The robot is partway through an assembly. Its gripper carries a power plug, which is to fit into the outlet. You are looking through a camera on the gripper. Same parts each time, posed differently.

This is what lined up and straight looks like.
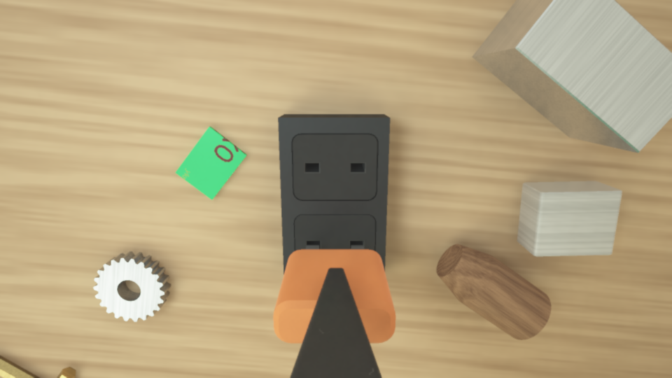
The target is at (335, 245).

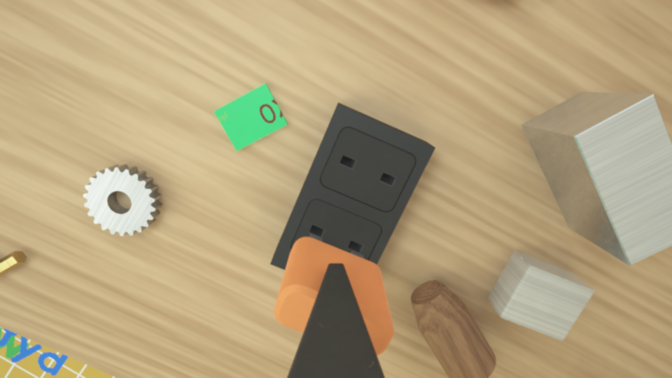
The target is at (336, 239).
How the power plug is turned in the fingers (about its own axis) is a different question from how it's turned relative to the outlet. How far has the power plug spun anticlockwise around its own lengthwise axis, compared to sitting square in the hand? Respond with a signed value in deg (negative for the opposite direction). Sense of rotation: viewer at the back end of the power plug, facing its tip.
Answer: -23
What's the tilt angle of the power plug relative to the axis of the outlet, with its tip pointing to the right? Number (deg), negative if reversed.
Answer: 0
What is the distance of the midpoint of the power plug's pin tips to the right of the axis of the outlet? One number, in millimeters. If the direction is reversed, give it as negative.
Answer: 0
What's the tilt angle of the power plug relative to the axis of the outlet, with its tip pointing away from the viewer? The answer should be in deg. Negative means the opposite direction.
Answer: 0
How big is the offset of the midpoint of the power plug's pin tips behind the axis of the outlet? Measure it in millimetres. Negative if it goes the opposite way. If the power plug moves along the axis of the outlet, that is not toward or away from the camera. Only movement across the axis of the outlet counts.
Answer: 0

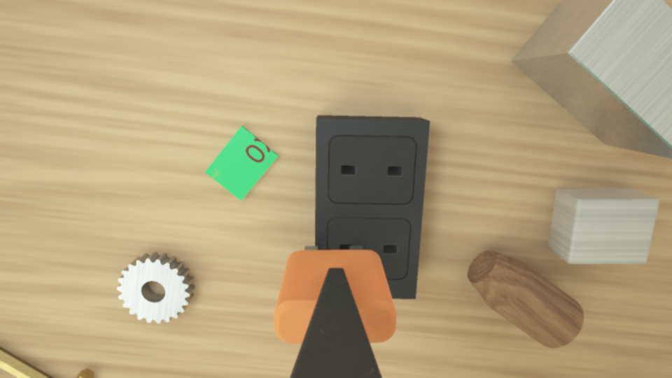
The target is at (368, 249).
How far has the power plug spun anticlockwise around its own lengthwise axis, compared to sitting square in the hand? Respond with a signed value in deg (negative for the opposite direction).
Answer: 0
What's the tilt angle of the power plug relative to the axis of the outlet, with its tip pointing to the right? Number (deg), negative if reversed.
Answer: 0
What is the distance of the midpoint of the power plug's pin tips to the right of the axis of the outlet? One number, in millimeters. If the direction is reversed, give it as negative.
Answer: -17
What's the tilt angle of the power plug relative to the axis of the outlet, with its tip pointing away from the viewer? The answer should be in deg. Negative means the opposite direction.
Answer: 0
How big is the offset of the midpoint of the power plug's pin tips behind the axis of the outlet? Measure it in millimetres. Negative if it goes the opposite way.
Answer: -2

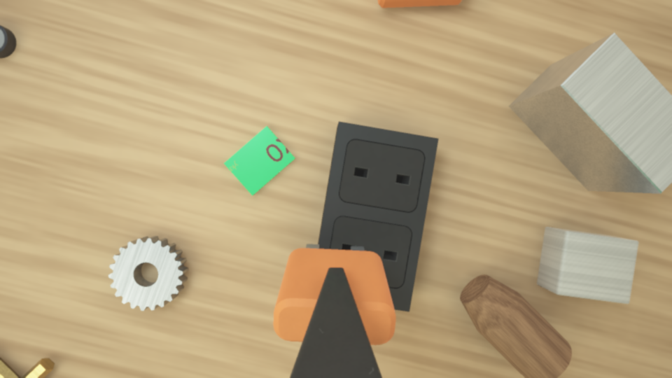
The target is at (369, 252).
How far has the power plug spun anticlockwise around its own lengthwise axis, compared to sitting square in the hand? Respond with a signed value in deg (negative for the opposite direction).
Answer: -3
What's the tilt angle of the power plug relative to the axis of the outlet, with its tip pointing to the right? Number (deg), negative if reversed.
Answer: +2
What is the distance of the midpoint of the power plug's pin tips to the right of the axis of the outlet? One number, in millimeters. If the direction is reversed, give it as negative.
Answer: -18
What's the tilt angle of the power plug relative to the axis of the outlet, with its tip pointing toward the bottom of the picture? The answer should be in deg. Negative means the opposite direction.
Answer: -14
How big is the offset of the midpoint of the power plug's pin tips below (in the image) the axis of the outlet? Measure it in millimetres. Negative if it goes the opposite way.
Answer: -3
